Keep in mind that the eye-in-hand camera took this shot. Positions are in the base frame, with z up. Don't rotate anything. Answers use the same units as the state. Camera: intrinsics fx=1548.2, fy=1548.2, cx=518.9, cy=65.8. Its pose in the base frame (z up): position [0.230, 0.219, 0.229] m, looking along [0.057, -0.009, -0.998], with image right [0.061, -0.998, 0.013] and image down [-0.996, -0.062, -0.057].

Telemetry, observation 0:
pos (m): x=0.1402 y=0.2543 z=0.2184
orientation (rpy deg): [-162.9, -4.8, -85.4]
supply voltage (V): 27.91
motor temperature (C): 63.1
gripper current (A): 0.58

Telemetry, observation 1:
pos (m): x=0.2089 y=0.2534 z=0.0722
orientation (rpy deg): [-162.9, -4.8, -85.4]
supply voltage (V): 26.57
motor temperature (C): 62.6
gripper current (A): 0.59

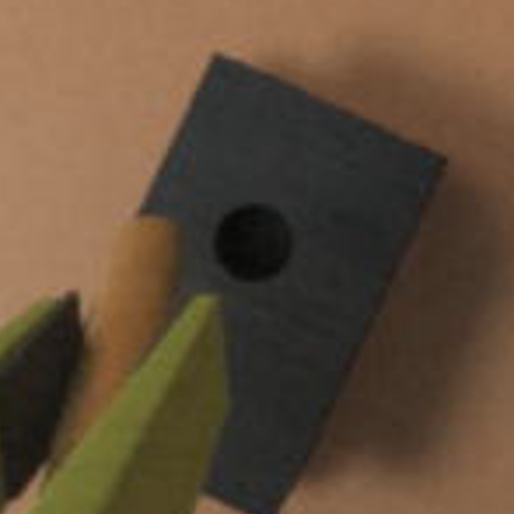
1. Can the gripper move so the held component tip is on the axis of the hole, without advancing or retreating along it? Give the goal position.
x=0.2090 y=0.2447 z=0.0722

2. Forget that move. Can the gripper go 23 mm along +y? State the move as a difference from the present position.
x=0.0000 y=0.0230 z=0.0000
